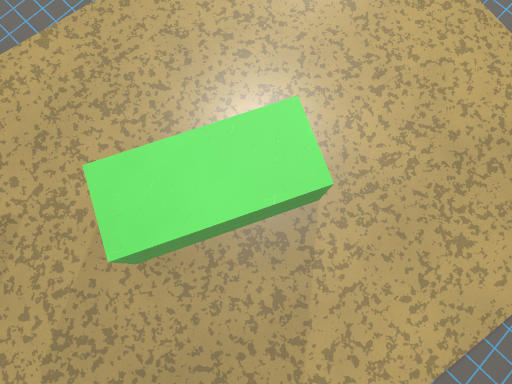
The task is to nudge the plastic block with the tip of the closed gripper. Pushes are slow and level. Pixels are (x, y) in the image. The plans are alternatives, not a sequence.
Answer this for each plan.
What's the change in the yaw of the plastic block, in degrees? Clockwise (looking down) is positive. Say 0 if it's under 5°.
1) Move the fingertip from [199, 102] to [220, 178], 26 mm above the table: 18
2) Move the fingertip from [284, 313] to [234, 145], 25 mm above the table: -35
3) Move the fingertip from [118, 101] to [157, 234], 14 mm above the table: -38
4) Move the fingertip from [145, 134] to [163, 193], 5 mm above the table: -19
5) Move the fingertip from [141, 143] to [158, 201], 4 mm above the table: -22
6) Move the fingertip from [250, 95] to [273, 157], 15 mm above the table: 21
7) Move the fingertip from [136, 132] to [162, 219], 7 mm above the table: -31
